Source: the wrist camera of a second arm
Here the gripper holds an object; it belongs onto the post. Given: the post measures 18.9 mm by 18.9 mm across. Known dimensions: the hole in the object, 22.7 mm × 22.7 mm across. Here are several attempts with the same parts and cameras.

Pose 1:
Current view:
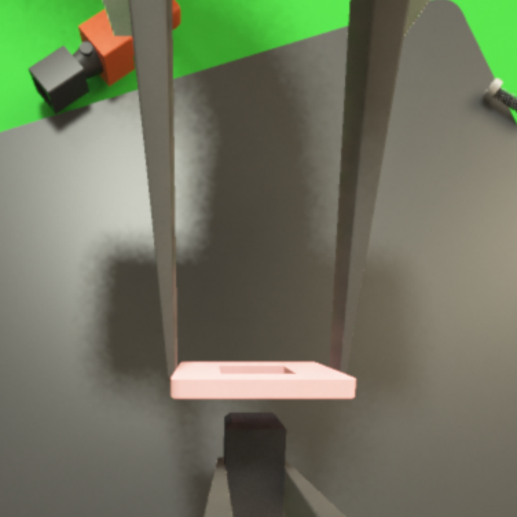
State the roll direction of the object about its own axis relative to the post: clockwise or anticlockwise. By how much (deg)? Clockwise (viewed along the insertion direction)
0.0°
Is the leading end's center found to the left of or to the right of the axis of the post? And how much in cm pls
0.0 cm

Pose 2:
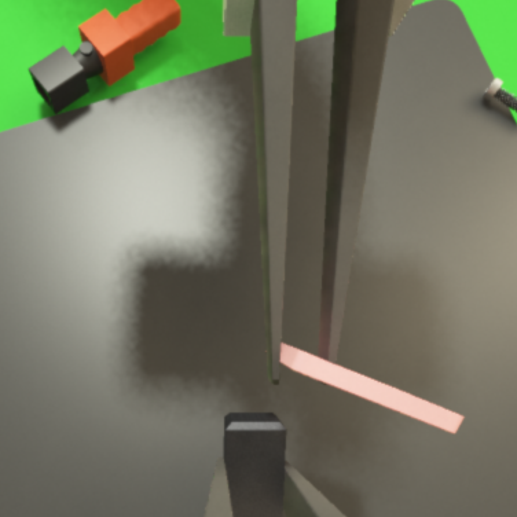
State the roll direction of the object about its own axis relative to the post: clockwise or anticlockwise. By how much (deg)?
1.4° anticlockwise
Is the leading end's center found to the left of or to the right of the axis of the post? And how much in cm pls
2.9 cm right

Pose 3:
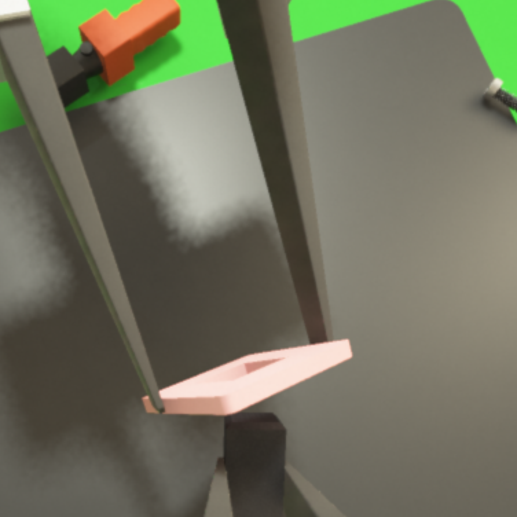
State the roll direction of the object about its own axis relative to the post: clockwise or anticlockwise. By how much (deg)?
34.4° anticlockwise
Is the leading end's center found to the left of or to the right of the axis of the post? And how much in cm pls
0.3 cm left

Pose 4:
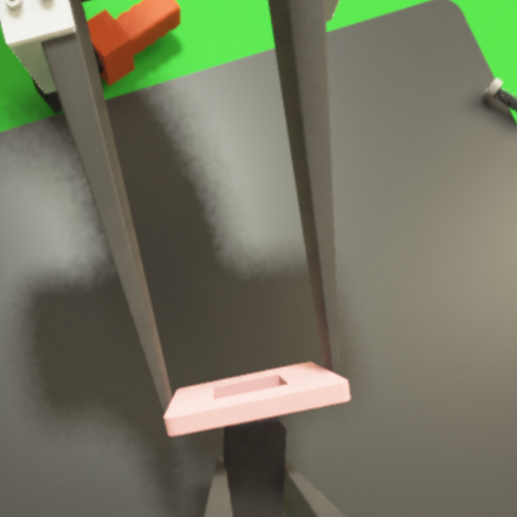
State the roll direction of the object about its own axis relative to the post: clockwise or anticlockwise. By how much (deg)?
0.8° clockwise
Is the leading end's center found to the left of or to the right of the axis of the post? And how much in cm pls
0.1 cm left
